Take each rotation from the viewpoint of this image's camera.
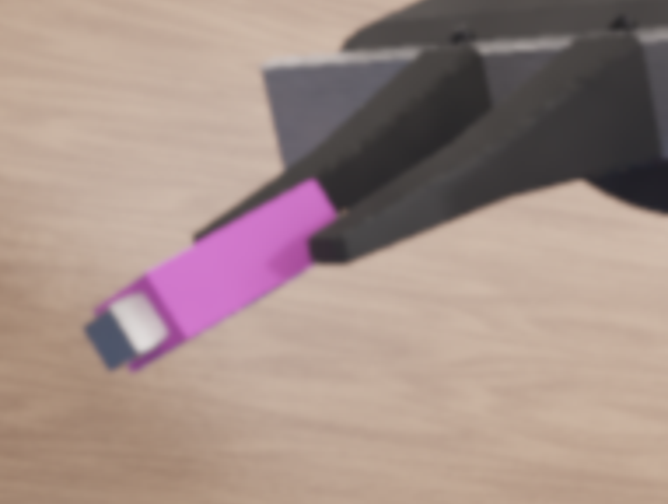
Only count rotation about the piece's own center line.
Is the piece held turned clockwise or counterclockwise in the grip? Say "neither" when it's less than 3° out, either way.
counterclockwise
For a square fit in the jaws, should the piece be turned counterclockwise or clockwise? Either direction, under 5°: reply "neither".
clockwise
